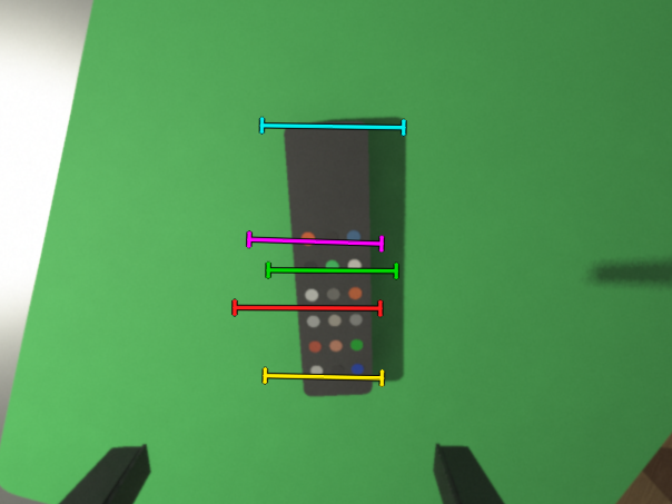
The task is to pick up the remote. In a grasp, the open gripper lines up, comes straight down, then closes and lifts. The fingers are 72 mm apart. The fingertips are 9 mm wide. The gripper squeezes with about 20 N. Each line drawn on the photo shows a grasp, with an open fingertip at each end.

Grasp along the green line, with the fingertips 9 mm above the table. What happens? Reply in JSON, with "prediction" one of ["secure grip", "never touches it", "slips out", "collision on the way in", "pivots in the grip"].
{"prediction": "secure grip"}
